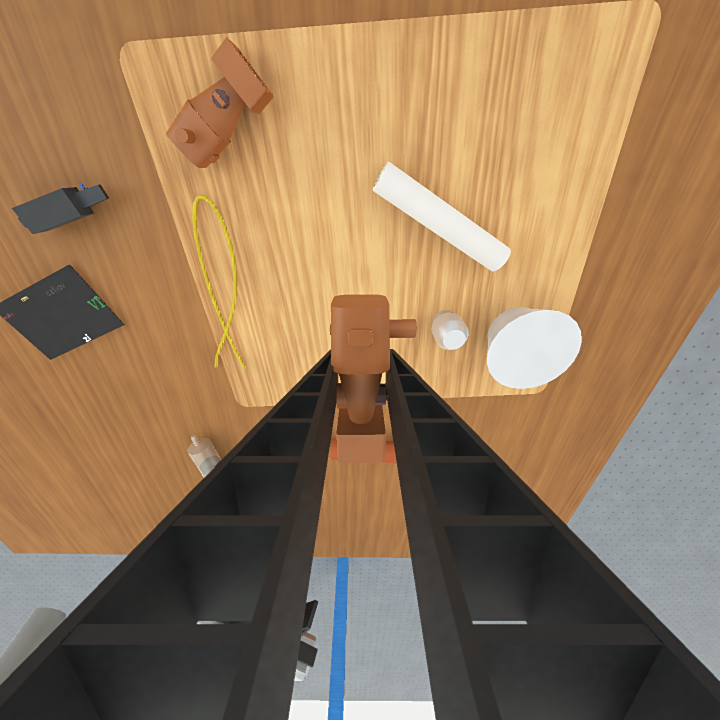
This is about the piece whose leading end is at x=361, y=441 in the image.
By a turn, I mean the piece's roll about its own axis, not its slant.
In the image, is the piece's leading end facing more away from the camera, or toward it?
Away
